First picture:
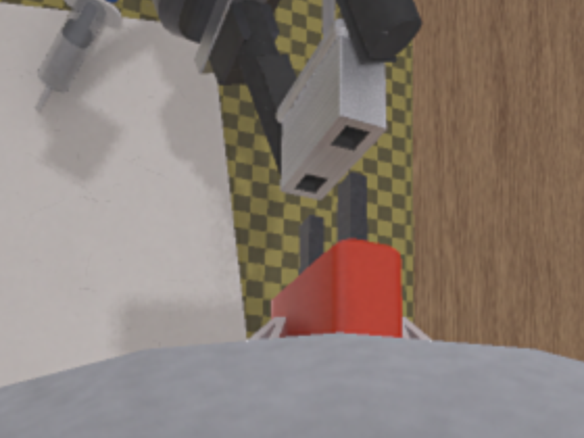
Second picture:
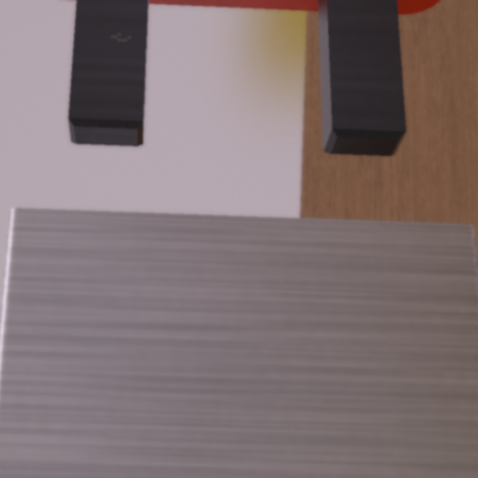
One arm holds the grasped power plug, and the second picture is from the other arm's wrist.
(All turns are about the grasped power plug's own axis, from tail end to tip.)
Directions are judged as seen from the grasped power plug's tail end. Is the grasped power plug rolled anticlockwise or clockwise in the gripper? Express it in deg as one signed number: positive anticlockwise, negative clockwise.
-25

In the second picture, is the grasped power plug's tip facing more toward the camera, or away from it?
toward
